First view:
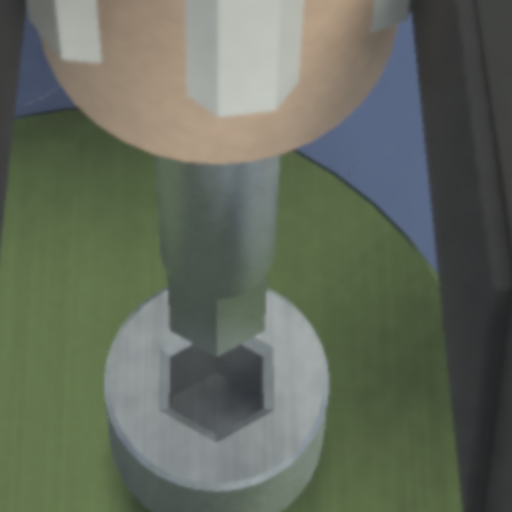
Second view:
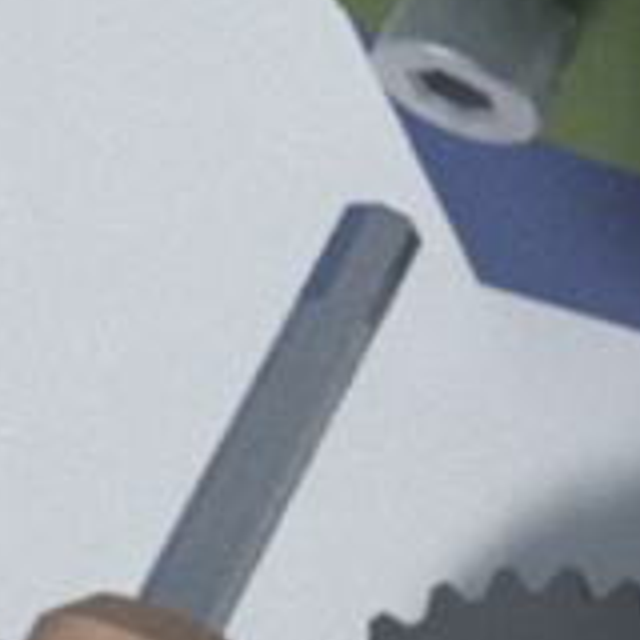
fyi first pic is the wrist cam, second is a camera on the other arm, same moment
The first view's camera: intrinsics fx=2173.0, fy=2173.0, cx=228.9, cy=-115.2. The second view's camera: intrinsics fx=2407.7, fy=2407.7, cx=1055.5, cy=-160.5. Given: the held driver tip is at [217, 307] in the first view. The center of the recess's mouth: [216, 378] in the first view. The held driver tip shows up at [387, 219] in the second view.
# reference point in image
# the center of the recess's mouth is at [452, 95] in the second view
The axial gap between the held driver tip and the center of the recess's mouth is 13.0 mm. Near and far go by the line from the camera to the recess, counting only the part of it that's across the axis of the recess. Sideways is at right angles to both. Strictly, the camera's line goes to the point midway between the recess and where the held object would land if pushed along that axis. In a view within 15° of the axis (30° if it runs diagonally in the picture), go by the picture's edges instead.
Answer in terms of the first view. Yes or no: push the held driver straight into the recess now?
Yes. It's lined up and straight, so push it straight in.

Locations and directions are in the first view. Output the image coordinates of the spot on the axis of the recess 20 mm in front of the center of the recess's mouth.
[217, 264]

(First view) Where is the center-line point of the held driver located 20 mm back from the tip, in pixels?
[217, 175]

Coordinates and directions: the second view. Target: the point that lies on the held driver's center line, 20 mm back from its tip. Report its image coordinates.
[278, 426]

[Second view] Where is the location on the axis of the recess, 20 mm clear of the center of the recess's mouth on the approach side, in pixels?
[350, 289]

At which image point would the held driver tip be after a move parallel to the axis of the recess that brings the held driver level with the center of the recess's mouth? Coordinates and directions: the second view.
[452, 95]

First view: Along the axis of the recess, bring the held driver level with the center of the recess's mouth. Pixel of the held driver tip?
[216, 378]

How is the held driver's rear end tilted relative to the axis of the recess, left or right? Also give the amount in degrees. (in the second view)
0 degrees

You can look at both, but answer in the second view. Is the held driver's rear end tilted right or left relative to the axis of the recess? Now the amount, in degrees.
0 degrees
